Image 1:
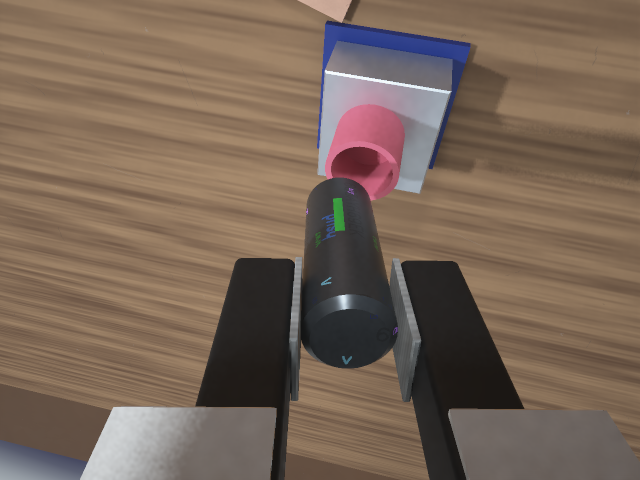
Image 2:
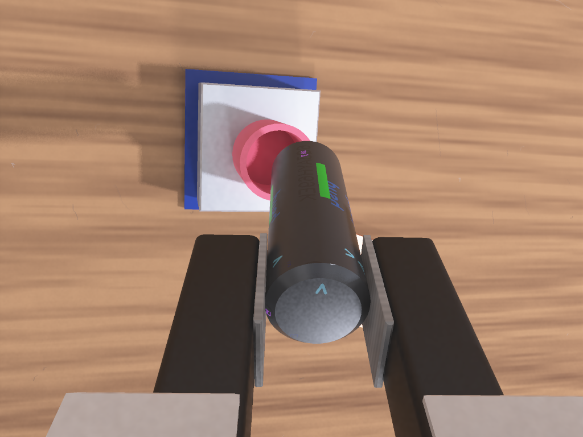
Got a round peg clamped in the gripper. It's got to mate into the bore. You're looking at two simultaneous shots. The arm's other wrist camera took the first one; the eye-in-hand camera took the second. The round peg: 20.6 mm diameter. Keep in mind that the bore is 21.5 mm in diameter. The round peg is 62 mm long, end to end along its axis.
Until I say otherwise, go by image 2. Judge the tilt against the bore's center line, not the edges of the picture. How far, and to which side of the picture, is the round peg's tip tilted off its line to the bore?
12° to the right
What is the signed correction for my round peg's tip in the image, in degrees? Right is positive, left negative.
-12°
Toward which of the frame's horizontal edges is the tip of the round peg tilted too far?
Toward the top edge
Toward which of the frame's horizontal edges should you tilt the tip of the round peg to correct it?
Toward the bottom edge
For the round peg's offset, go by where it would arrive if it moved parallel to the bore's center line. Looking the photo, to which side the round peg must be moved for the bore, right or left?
Left
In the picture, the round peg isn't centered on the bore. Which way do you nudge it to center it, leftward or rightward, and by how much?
Leftward, 5 mm
